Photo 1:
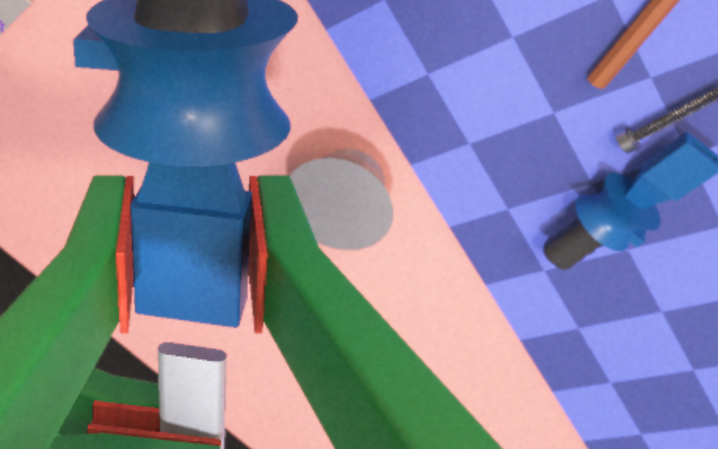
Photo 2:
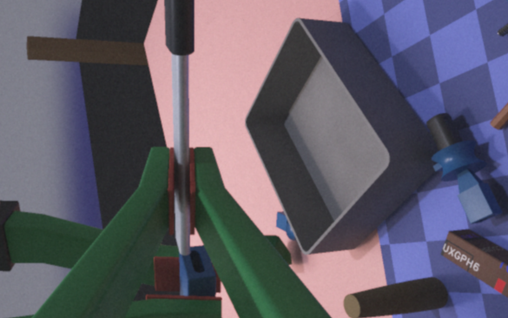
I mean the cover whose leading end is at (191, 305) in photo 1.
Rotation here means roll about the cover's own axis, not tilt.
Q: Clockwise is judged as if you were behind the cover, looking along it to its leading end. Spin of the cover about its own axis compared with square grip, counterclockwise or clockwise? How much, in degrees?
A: 12.8° clockwise

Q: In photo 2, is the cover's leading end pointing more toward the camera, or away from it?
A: toward

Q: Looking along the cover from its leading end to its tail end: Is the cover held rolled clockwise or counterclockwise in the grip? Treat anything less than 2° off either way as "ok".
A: counterclockwise

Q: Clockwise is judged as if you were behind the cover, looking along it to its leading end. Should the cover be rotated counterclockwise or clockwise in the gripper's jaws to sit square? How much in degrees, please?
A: 12.8° counterclockwise
